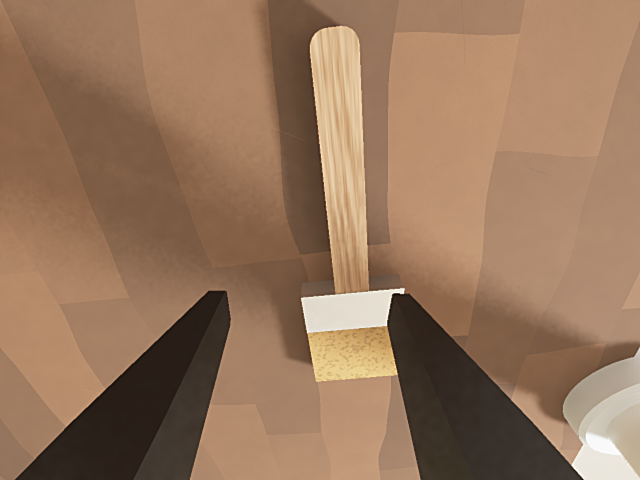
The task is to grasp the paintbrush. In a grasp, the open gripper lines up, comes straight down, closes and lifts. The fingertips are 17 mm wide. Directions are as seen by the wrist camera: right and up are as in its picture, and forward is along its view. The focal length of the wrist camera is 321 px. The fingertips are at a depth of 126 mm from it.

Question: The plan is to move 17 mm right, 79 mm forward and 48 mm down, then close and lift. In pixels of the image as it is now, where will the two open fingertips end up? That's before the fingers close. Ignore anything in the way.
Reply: (290, 355) and (388, 356)

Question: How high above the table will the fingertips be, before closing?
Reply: 6 mm

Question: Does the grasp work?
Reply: No.

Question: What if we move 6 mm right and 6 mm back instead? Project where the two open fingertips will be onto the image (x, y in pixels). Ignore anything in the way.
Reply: (241, 308) and (408, 311)

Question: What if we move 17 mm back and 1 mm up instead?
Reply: (214, 313) and (399, 316)
